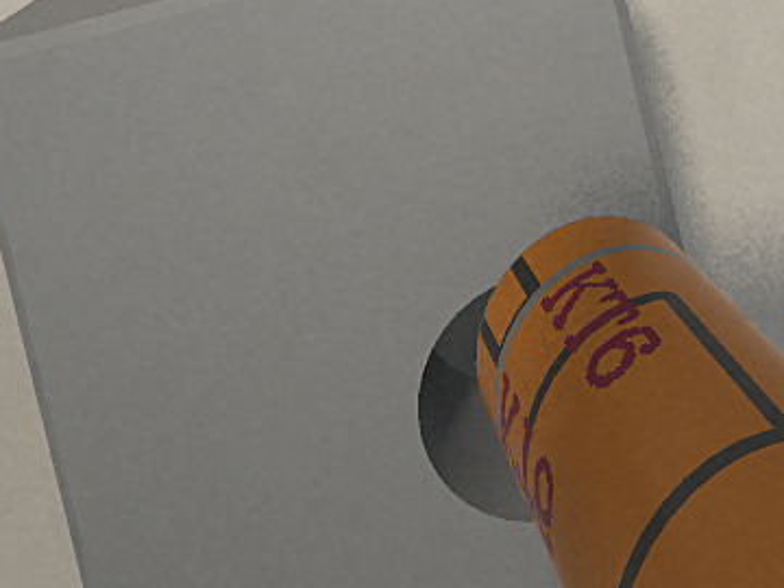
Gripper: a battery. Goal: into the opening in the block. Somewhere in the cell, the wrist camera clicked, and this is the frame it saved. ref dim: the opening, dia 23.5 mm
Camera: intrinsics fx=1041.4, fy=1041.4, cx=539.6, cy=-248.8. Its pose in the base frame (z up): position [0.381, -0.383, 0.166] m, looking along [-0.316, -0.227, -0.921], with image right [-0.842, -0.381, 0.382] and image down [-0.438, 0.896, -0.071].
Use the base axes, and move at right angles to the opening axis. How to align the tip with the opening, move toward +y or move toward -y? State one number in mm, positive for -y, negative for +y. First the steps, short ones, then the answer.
Move to the right ≈ -5.9 mm, along [-0.72, -0.65, 0.25]
Move away from the viewer ≈ 9.1 mm, along [-0.67, 0.75, 0.01]
y: -5.9 × -0.65 + 9.1 × 0.75 = 10.7 mm
So: -10.7
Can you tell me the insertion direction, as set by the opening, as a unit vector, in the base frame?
[-0.20, -0.16, -0.97]
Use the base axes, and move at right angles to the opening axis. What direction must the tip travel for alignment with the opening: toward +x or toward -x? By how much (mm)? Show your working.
Move to the right ≈ -5.9 mm, along [-0.72, -0.65, 0.25]
Move away from the viewer ≈ 9.1 mm, along [-0.67, 0.75, 0.01]
x: -5.9 × -0.72 + 9.1 × -0.67 = -1.8 mm
So: 1.8 mm -x
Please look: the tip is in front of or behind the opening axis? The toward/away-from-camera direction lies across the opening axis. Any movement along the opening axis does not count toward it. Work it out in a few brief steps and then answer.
Tip at [592, 336], opening at [541, 397]
Gap along the axis ≈ 9.2 mm
Pushed straight in, it lands at [573, 284]
Its miss has a component of 93.8 px toward the viewer
Scale that way ≈ 10.31 px/mm
Offset = 93.8 / 10.31 = 9.1 mm
So: In front
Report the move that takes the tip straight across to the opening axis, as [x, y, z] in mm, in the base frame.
[-1.8, 10.6, -1.4]
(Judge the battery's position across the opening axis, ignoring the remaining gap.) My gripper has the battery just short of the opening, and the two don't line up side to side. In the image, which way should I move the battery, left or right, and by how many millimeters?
Left, 5.9 mm
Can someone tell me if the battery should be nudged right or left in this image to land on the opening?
It should be nudged left.
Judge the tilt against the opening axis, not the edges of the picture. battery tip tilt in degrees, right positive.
-9
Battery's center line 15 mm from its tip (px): [662, 440]
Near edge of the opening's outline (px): [507, 280]
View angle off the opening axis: 32°
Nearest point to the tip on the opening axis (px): [557, 460]
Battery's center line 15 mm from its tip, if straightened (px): [632, 448]
